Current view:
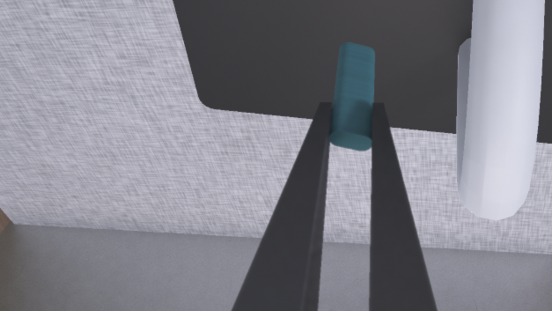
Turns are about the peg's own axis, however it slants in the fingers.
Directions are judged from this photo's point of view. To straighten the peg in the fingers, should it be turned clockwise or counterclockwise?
counterclockwise
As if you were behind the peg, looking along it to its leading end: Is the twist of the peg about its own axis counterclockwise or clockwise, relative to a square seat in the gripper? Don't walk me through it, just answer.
clockwise
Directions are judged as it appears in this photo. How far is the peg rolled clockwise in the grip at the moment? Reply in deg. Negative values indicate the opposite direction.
15
